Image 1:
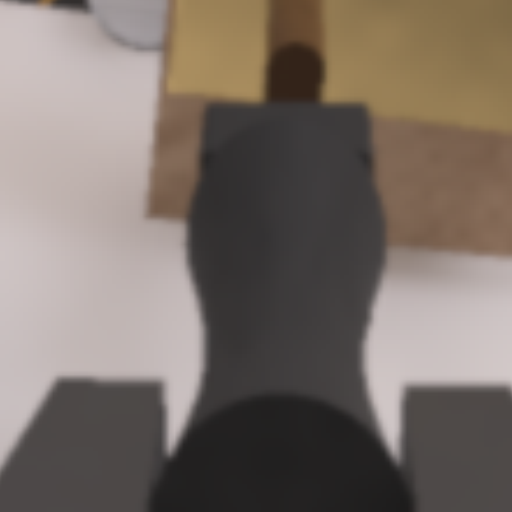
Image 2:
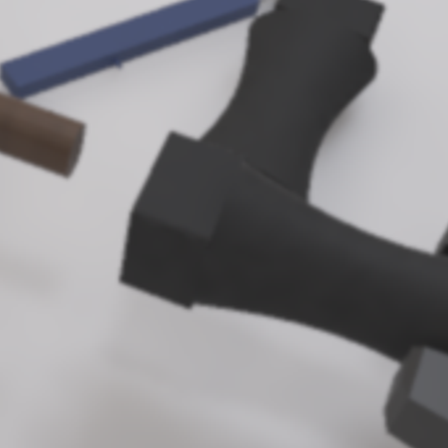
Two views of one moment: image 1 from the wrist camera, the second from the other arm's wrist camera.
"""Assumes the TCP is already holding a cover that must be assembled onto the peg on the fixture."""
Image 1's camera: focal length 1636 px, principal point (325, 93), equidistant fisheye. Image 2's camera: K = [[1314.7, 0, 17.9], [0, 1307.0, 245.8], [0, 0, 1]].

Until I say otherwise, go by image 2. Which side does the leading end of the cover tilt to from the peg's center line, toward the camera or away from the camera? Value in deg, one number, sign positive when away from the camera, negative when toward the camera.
0

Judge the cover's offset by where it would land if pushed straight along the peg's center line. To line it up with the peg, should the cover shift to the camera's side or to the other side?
the camera's side

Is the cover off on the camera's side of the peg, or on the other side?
the other side

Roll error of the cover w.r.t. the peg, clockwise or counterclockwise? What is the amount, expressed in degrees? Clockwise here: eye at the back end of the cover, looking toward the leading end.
counterclockwise, 7 degrees

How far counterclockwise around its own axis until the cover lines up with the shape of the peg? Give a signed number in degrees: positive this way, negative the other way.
-7
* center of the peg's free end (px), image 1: (294, 84)
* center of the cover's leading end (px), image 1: (287, 189)
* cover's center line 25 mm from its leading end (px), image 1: (284, 320)
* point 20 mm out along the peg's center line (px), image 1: (293, 169)
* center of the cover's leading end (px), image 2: (143, 207)
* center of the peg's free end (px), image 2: (76, 151)
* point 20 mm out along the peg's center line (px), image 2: (207, 199)
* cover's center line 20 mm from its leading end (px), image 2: (274, 256)
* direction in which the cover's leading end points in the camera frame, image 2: [-0.91, -0.35, 0.20]
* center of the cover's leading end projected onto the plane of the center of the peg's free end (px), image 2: (72, 181)
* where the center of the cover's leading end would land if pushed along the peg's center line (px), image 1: (287, 140)

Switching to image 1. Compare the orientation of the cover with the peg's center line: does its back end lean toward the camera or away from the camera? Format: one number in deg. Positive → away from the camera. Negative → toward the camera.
0
